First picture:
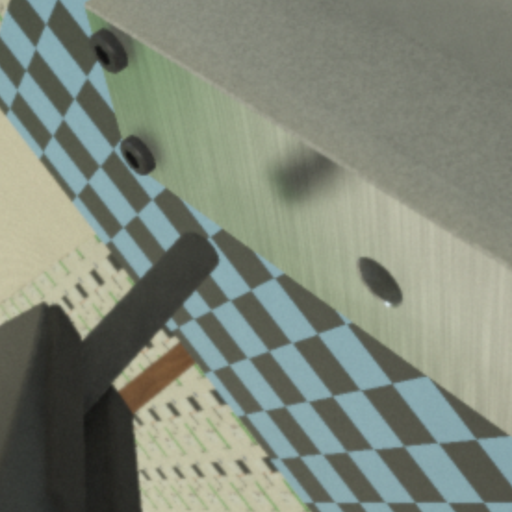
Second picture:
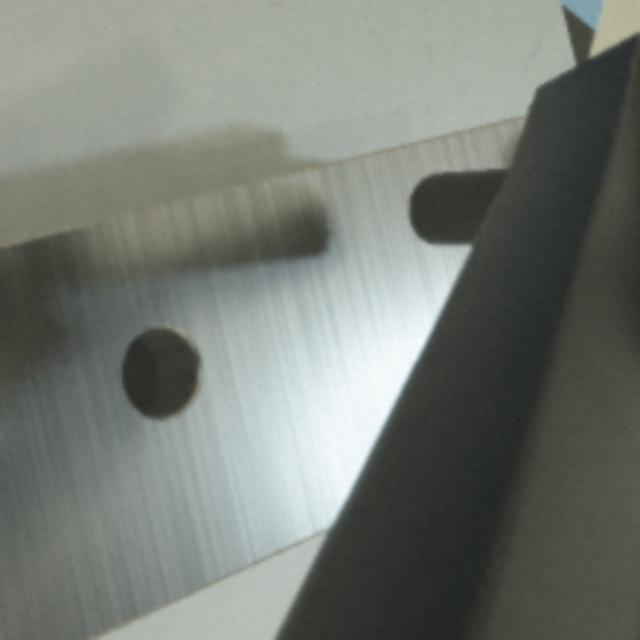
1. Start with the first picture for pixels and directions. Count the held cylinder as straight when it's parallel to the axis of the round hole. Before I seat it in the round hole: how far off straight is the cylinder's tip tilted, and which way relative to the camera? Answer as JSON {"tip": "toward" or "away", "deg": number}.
{"tip": "away", "deg": 12.2}

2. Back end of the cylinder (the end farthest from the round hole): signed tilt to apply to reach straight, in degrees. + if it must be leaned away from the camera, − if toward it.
12.2°

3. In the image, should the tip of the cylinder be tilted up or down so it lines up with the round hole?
down

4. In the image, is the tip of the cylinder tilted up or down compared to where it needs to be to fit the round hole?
up

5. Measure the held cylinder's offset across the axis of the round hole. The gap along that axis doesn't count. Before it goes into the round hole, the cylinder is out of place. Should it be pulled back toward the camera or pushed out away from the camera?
Pulled back

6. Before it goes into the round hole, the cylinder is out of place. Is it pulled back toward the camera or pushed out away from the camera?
Pushed out

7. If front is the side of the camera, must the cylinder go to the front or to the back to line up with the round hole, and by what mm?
To the front, 21 mm.

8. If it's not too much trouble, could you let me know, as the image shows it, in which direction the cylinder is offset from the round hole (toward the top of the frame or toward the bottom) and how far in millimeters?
Toward the top of the frame, 19 mm

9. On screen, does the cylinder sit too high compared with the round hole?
Yes
